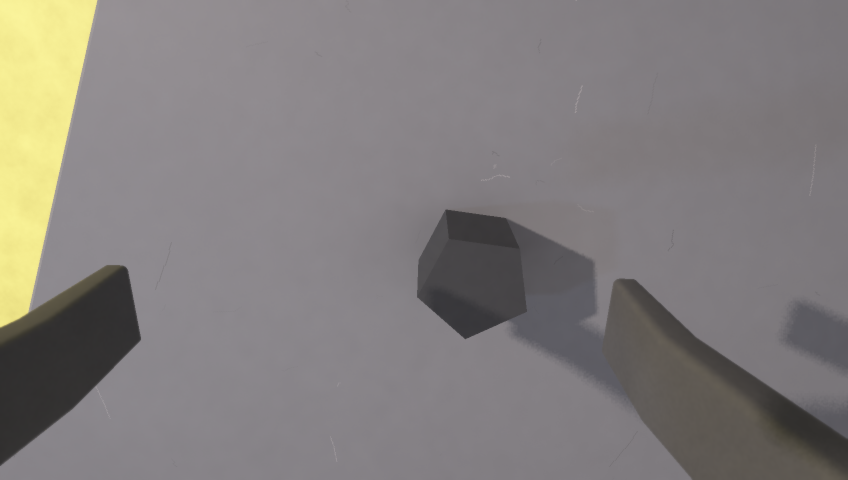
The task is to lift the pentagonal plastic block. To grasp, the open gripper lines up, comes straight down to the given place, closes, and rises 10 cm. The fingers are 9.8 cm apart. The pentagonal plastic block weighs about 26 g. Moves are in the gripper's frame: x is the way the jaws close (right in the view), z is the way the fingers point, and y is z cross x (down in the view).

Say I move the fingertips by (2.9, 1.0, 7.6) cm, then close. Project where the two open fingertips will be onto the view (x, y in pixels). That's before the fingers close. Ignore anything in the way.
(335, 231) and (614, 238)

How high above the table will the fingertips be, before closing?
1.6 cm

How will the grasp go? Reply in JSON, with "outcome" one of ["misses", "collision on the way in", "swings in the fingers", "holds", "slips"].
{"outcome": "holds"}

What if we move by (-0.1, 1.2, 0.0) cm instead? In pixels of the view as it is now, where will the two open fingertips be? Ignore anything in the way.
(140, 355) and (594, 367)

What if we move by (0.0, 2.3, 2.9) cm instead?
(204, 329) and (560, 339)
